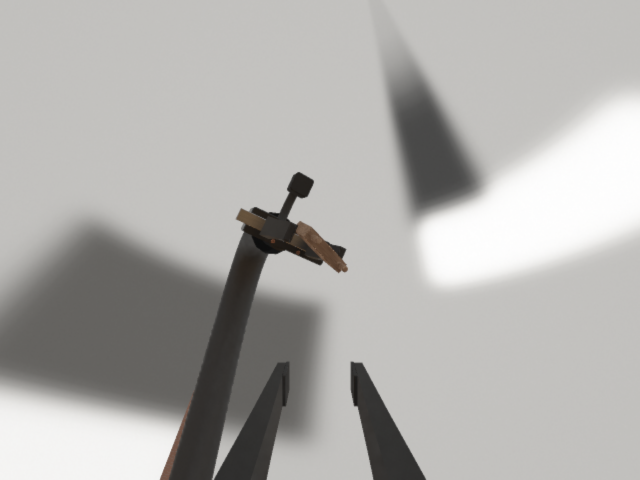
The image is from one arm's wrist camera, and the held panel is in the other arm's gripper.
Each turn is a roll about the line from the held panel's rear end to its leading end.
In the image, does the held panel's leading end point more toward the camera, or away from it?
Toward

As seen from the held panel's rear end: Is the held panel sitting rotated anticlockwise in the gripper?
Yes

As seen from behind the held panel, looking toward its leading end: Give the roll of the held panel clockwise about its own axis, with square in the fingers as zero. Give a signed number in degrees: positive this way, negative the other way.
-20

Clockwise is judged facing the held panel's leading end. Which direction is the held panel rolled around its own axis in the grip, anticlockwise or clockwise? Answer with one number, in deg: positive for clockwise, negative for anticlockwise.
20

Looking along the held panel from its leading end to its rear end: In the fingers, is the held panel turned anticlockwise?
No
